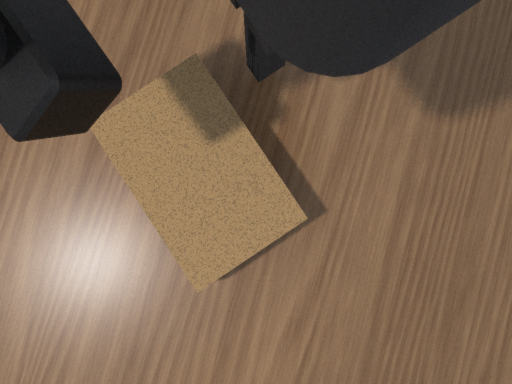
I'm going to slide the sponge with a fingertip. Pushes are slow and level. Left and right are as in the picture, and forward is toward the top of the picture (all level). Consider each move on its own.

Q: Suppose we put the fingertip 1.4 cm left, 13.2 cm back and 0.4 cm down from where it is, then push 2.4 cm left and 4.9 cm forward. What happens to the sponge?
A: It slides, and turns clockwise by about 10° (seen from above).

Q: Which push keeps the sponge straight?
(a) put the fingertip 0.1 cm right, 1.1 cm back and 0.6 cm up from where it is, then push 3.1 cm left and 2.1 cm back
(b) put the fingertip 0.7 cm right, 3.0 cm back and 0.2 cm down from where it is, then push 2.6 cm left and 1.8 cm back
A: (b)

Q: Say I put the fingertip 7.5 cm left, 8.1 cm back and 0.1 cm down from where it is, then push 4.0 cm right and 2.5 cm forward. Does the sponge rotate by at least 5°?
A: No.
